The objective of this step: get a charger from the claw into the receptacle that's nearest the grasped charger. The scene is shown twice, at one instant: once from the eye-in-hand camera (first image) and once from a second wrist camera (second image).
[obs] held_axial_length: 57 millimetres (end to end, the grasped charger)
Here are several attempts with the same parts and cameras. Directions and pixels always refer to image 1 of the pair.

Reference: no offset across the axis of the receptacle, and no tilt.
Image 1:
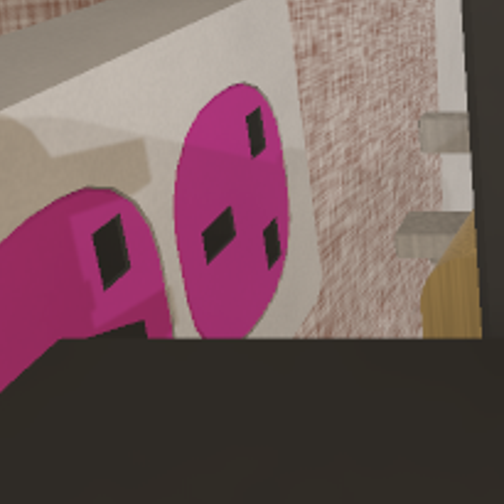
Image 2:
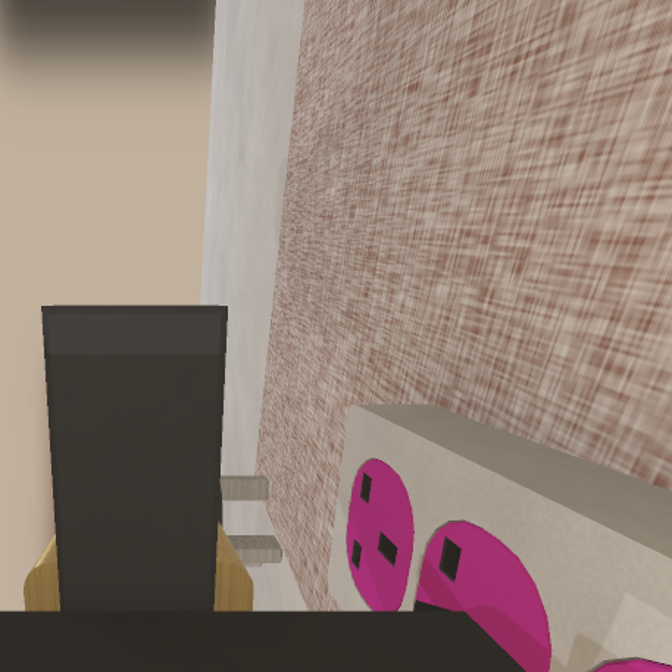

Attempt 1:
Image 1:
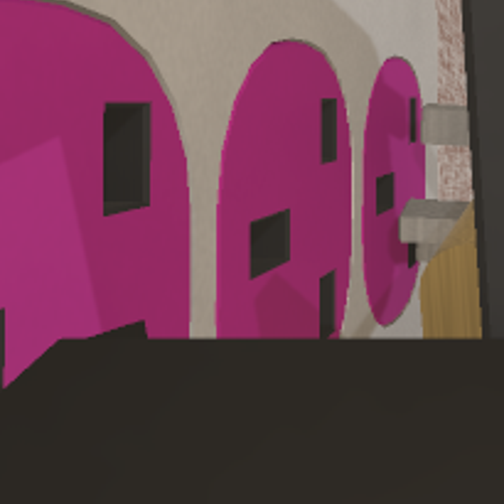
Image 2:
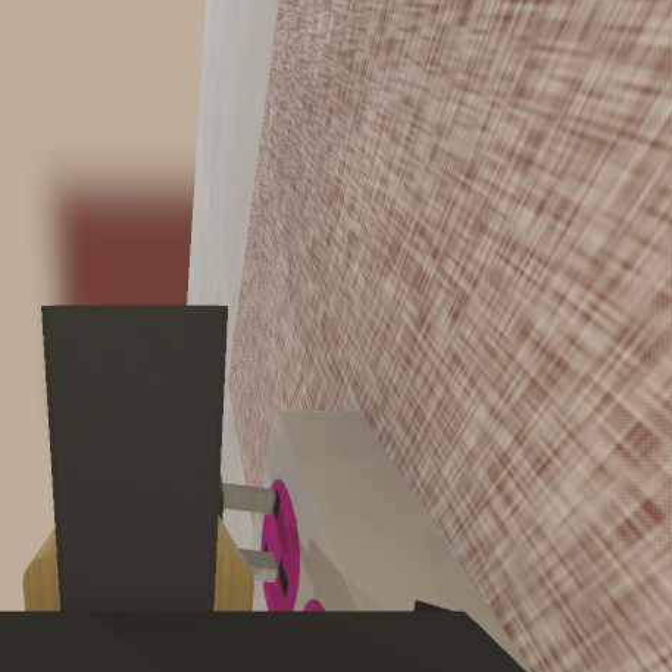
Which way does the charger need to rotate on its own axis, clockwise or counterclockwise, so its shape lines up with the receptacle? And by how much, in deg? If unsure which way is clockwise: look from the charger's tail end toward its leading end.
13.0° clockwise
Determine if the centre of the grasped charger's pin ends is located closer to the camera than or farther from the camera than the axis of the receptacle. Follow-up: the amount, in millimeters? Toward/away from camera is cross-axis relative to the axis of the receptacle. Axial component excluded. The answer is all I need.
0.1 mm closer
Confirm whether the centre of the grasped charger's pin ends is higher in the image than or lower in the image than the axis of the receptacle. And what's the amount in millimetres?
2.4 mm lower
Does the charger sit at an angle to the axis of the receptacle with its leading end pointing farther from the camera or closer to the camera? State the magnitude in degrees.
5.7° closer
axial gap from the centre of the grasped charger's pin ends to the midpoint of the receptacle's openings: 2.1 mm

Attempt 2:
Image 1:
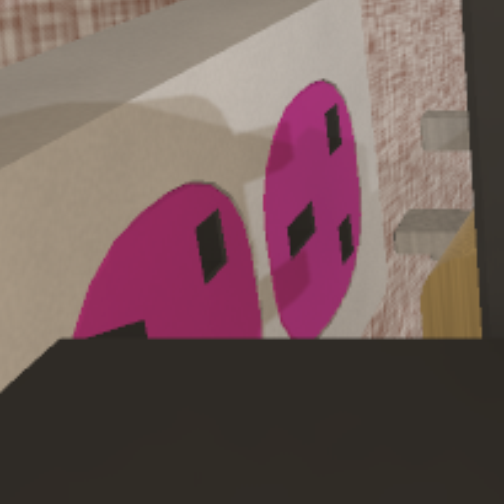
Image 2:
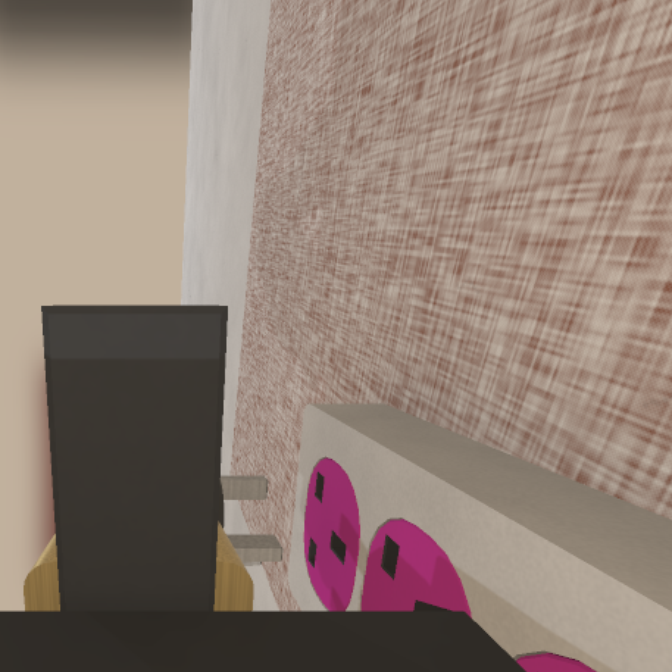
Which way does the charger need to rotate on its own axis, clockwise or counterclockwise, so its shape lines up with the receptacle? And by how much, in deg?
0.0°
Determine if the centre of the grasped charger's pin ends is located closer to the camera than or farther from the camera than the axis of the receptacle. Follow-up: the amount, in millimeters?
0.1 mm closer
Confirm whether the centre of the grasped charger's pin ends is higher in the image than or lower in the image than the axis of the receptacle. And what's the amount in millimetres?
0.0 mm
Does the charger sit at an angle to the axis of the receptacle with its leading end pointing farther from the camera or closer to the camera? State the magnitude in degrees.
0.3° closer
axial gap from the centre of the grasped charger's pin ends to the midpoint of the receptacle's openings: 16.2 mm

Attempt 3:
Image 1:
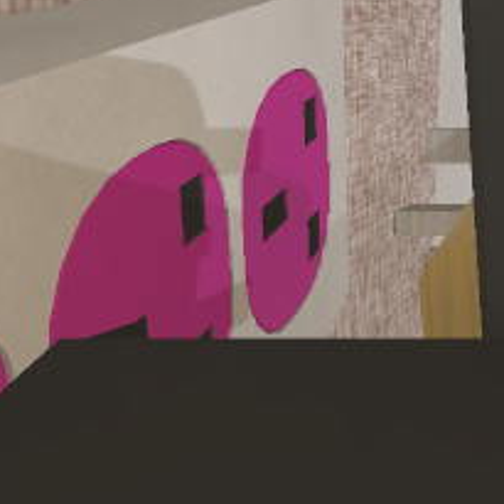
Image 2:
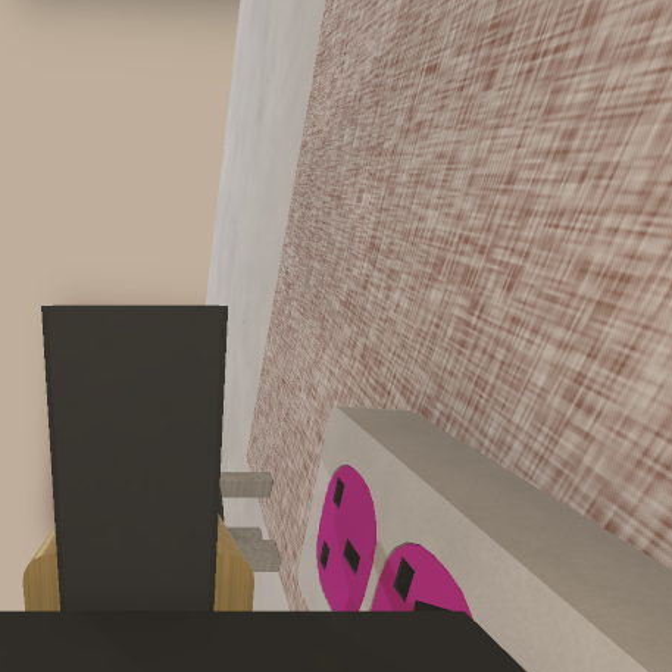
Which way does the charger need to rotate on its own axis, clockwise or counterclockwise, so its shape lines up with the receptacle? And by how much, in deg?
13.9° counterclockwise
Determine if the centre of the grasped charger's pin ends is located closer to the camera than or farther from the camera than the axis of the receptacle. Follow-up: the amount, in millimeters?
0.9 mm closer
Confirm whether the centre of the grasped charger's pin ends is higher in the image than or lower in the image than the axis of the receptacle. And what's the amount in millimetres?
1.8 mm lower
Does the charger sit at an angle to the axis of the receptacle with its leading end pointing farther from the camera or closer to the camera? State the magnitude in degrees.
2.5° farther
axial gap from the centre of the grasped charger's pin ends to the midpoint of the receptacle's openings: 20.7 mm

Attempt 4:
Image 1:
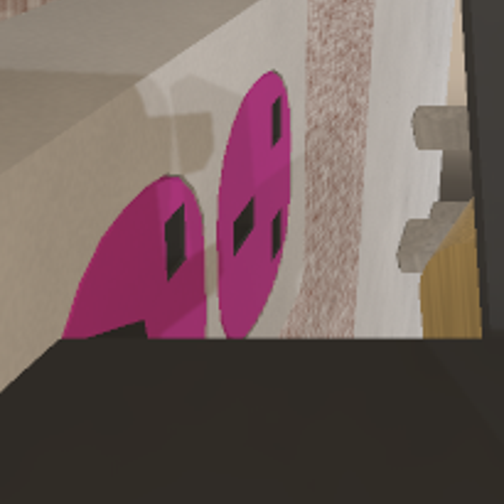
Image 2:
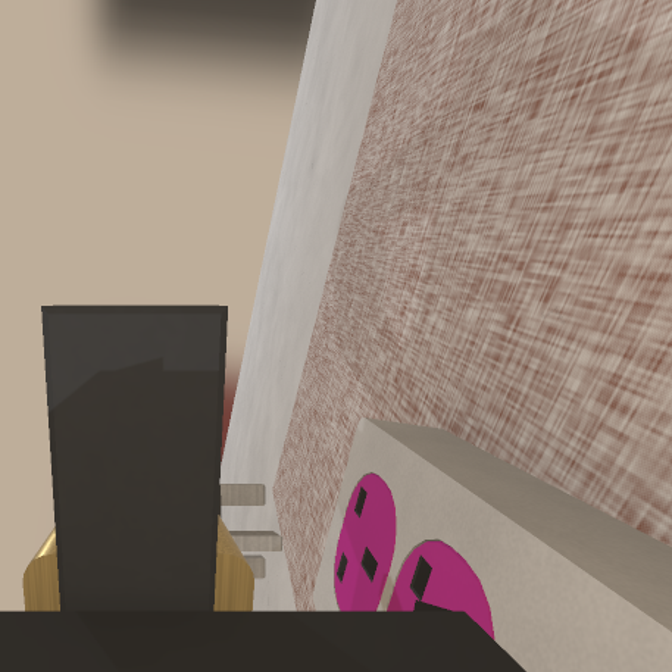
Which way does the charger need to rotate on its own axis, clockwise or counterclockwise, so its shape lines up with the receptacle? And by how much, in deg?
16.7° clockwise
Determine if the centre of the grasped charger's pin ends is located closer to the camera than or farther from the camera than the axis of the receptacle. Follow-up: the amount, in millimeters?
0.1 mm closer
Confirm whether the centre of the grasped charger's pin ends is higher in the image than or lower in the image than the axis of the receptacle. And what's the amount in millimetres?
0.0 mm
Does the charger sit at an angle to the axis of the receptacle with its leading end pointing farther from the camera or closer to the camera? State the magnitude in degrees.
9.2° farther
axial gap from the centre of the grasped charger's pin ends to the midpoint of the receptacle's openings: 24.9 mm
